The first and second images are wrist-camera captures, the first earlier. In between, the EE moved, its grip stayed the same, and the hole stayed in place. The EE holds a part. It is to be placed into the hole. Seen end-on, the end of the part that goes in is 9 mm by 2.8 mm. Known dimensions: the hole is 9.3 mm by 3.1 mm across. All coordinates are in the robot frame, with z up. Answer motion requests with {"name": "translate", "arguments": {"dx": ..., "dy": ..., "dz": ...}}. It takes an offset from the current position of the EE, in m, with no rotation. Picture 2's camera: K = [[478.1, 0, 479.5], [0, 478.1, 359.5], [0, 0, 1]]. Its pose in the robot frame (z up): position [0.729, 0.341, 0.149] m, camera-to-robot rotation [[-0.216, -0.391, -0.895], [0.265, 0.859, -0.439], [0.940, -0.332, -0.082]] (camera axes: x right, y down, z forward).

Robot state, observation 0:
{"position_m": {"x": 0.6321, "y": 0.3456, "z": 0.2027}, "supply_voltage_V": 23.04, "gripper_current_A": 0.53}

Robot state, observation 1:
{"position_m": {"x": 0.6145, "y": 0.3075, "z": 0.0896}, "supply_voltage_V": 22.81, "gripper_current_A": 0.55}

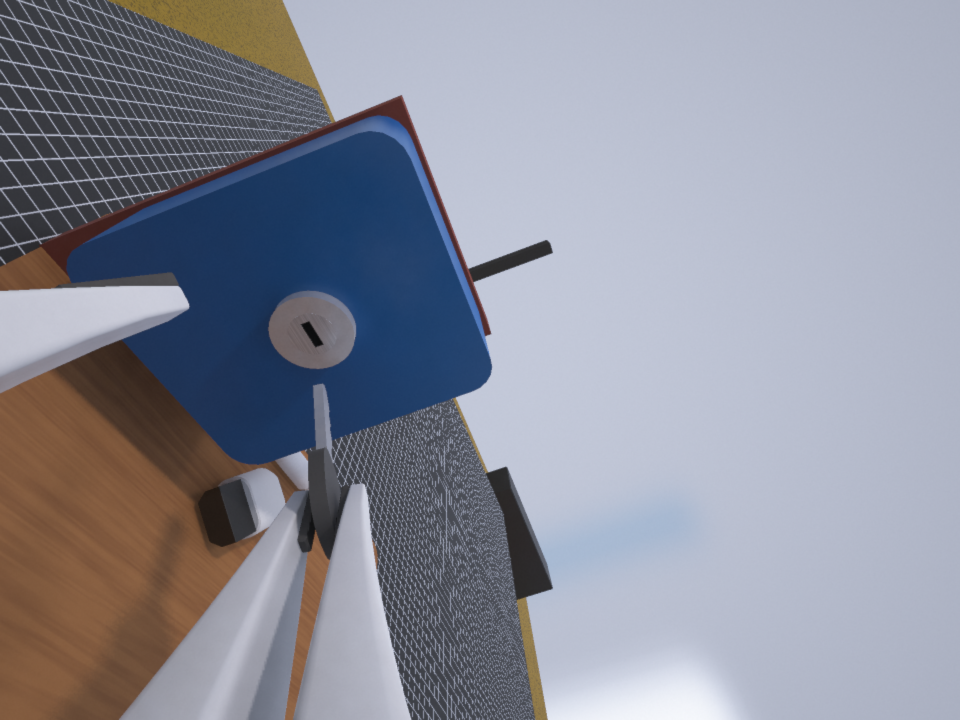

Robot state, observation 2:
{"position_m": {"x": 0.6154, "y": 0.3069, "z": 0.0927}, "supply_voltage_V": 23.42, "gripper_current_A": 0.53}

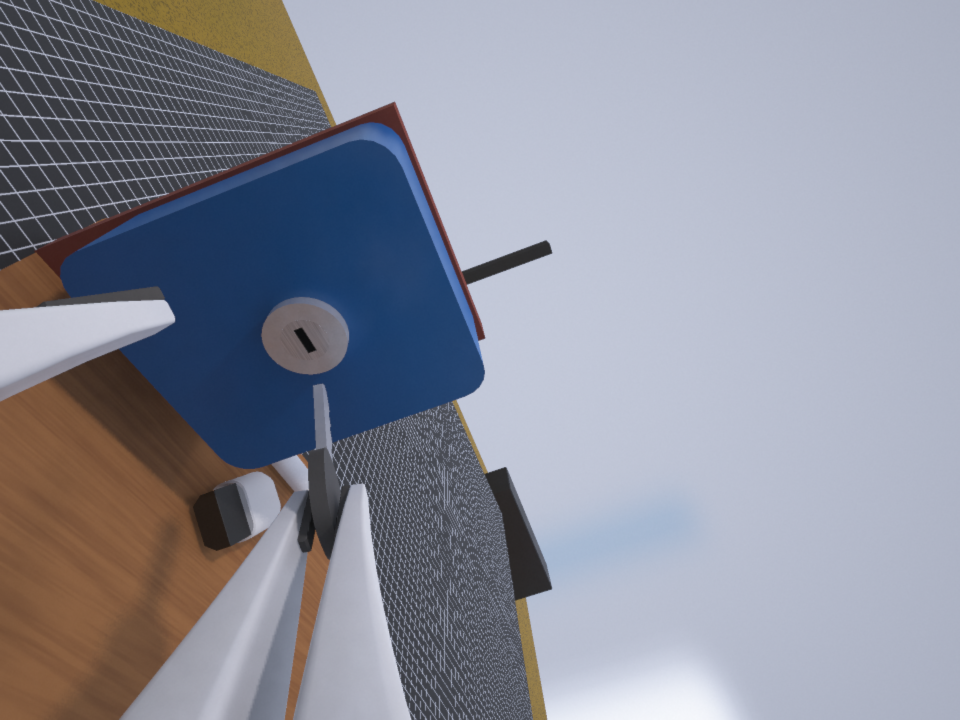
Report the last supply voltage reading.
23.42 V
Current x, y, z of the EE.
{"x": 0.6154, "y": 0.3069, "z": 0.0927}
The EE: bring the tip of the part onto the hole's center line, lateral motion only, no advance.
{"name": "translate", "arguments": {"dx": 0.0112, "dy": -0.0067, "dz": 0.0000}}
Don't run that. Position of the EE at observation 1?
{"x": 0.6145, "y": 0.3075, "z": 0.0896}
